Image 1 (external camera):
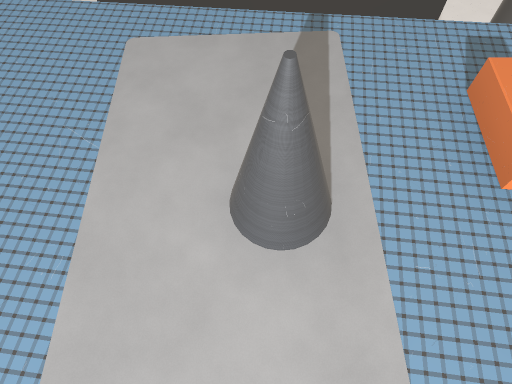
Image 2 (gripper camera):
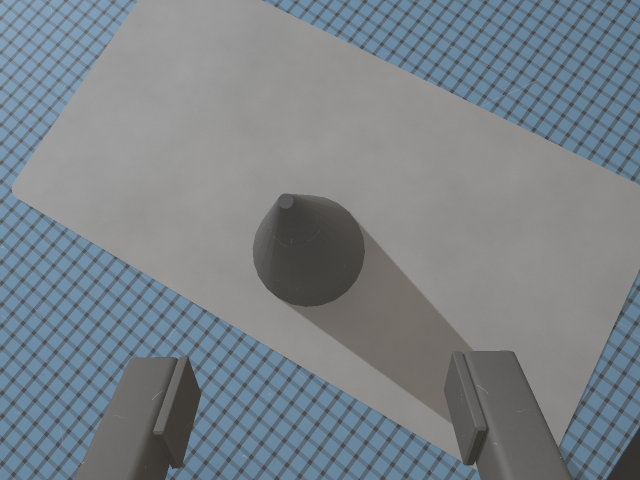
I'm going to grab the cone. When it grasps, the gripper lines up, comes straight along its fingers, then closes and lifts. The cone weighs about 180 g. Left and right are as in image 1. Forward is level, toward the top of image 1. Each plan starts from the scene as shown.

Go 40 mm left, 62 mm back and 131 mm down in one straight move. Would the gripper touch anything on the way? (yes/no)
yes

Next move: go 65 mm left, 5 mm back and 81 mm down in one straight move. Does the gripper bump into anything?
Yes.

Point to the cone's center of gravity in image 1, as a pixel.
(281, 176)
